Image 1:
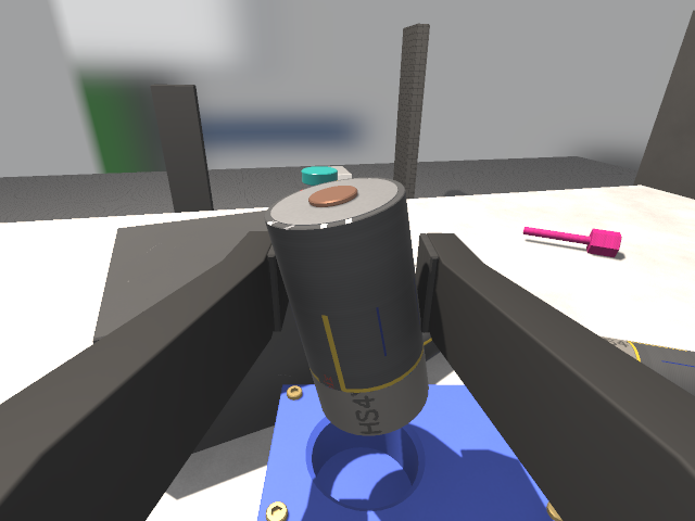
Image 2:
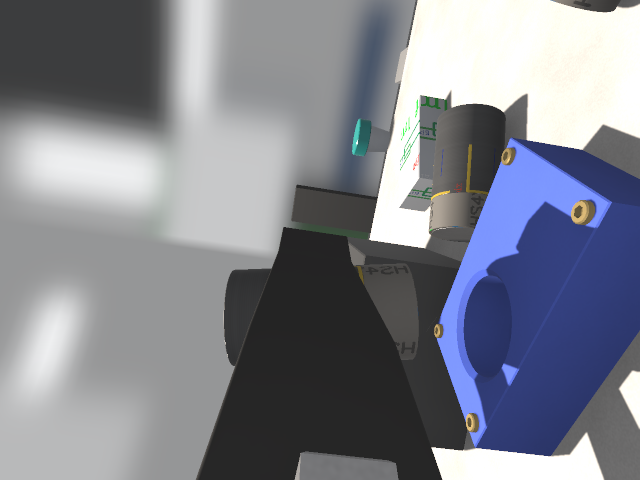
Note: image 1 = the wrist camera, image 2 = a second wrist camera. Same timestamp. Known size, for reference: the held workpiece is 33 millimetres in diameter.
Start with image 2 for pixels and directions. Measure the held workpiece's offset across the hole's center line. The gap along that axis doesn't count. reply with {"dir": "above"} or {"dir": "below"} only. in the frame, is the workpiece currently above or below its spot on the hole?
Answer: {"dir": "above"}

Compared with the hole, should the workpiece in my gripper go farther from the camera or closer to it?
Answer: It should go farther from the camera.

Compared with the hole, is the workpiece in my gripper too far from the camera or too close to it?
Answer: It's too close to the camera.

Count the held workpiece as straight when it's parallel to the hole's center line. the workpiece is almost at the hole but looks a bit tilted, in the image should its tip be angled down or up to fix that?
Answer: its tip should be angled down.

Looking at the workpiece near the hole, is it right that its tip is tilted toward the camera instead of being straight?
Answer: Yes

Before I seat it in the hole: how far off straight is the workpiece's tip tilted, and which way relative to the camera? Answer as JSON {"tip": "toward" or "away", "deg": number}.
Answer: {"tip": "toward", "deg": 5.8}
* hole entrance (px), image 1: (365, 450)
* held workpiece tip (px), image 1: (373, 389)
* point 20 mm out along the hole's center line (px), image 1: (367, 406)
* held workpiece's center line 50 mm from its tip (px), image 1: (342, 241)
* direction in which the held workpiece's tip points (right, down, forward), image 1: [0.18, 0.88, 0.45]
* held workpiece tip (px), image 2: (408, 310)
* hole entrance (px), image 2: (480, 324)
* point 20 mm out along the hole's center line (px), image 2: (426, 316)
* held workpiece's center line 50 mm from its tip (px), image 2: (265, 315)
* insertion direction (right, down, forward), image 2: [0.99, 0.15, 0.07]
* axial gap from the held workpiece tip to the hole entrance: 27.2 mm
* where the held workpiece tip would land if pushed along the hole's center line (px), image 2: (482, 320)
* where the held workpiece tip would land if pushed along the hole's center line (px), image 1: (370, 450)
